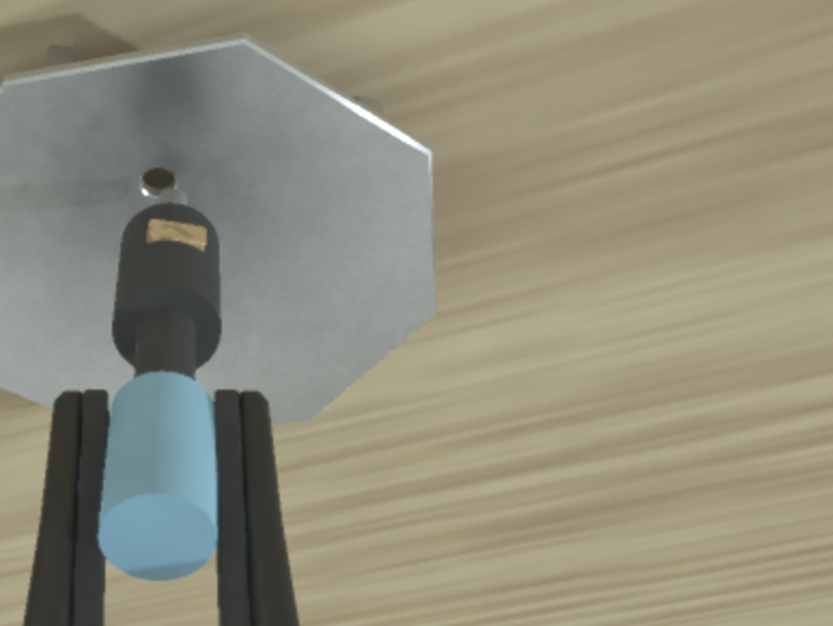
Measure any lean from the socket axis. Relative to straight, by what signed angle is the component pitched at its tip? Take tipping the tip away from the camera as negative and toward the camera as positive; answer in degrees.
-13°
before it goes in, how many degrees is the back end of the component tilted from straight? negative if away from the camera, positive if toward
+13°
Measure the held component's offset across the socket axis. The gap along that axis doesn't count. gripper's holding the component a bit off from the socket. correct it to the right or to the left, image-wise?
to the left
